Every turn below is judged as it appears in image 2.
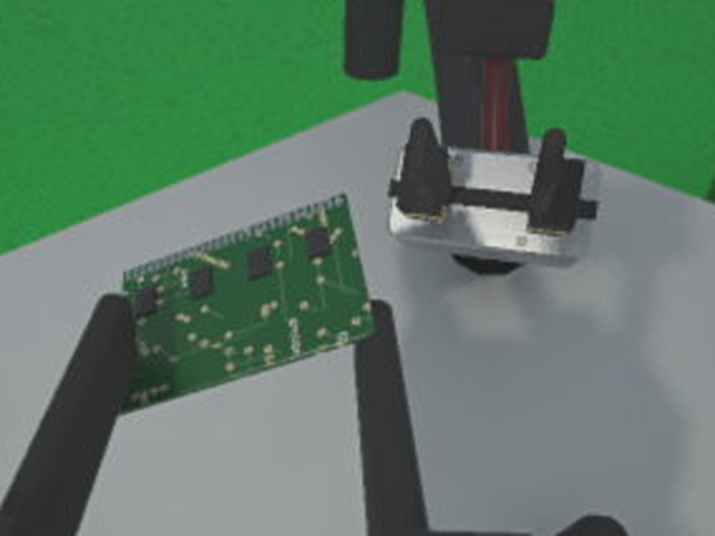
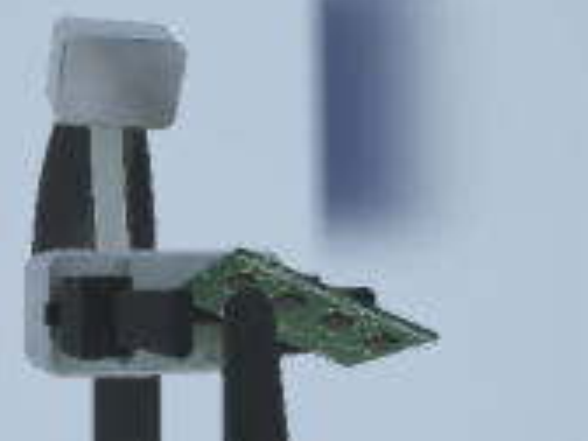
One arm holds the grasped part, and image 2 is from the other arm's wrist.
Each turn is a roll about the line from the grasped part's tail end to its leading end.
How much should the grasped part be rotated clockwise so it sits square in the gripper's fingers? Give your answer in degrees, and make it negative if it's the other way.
-21
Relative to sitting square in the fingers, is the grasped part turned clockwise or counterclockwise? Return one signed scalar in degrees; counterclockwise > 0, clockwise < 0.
-21
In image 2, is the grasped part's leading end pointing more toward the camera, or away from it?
Toward
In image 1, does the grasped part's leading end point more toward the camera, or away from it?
Away
